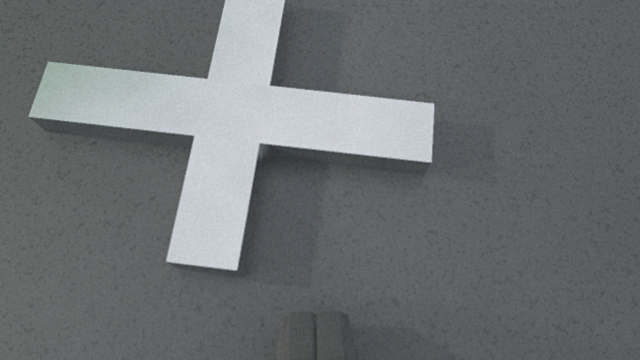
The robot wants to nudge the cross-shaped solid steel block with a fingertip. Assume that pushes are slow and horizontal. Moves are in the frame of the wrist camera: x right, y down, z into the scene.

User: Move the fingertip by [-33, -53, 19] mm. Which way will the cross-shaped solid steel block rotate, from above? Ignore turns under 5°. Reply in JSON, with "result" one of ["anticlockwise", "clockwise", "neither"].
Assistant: {"result": "clockwise"}
